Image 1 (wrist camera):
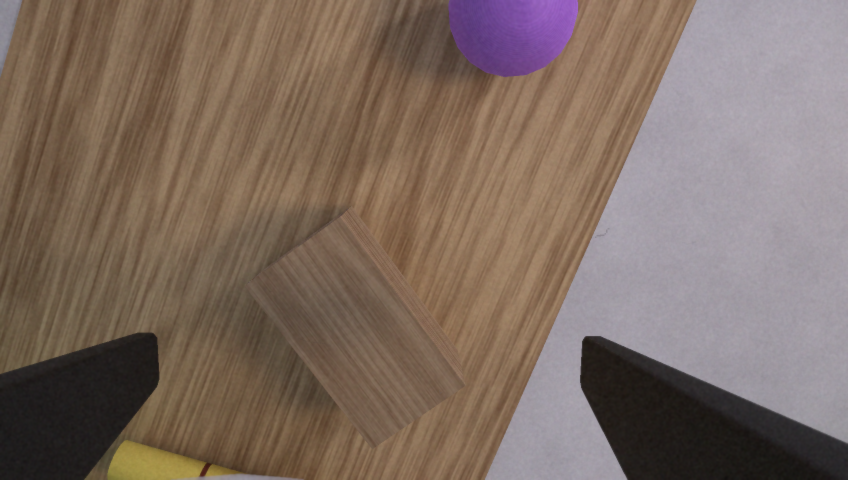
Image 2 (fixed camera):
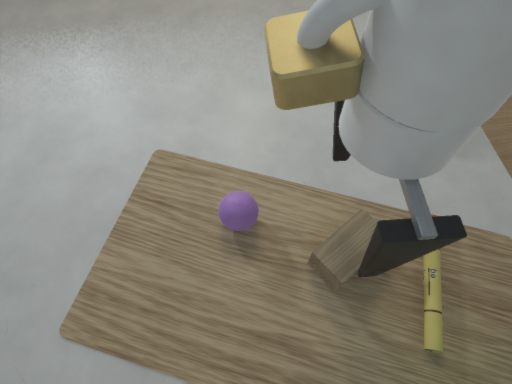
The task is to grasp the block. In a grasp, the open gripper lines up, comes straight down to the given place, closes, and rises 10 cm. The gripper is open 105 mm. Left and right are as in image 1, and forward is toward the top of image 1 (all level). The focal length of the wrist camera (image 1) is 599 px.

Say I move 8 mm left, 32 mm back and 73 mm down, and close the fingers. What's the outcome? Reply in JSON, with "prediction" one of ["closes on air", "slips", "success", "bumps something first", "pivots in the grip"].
{"prediction": "success"}

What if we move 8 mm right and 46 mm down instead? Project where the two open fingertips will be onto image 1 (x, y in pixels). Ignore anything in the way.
(243, 308) and (566, 311)

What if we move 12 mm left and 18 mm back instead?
(116, 427) and (532, 429)
